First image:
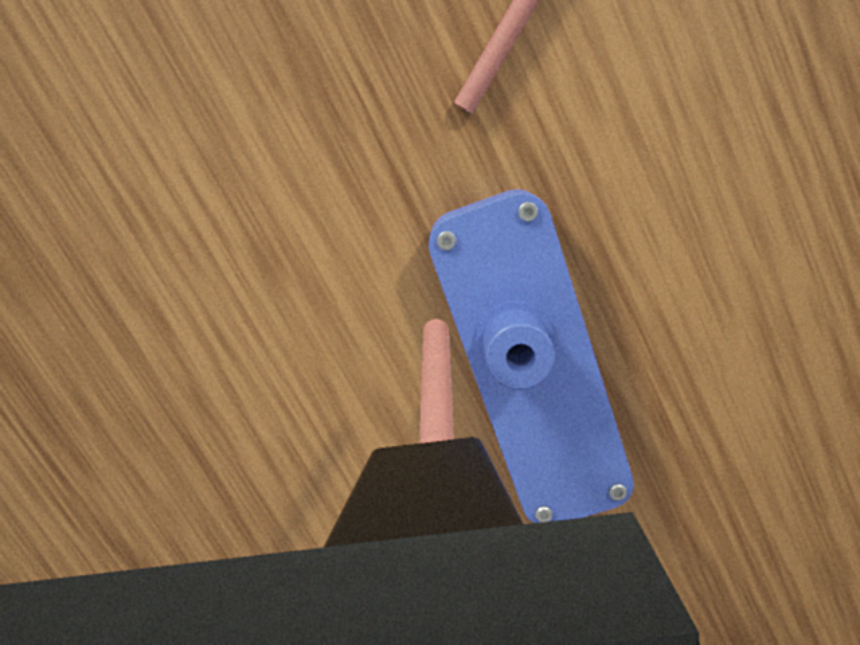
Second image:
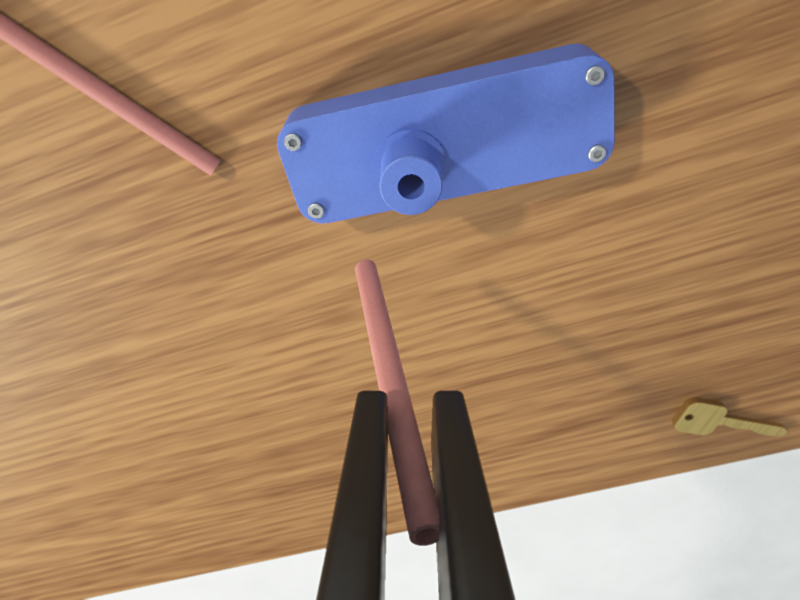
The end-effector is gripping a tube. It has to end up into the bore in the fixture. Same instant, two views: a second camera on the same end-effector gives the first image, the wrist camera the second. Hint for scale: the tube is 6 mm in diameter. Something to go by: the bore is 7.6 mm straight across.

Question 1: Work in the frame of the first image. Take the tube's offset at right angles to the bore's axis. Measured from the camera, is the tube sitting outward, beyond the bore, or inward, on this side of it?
Inward
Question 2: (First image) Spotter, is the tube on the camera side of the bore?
Yes
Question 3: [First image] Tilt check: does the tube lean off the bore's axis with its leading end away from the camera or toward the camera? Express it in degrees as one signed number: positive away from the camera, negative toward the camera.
-10
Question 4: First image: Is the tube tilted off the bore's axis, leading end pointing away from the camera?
No
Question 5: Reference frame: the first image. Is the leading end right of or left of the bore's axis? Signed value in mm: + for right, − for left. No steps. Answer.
-19.4
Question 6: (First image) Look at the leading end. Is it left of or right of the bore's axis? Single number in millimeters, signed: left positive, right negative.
+19.4
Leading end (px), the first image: [436, 330]
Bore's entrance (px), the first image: [520, 357]
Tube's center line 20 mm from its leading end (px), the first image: [436, 372]
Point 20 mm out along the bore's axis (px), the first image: [529, 385]
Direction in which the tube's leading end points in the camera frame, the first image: [0.01, -0.42, 0.91]
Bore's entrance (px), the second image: [411, 187]
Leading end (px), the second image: [365, 268]
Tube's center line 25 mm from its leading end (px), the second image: [377, 321]
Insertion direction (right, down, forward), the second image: [0.00, -0.57, 0.82]
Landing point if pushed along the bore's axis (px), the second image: [367, 249]
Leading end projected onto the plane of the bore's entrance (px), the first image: [436, 319]
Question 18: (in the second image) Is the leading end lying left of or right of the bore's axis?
Left
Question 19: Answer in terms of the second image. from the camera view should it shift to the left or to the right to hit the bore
to the right
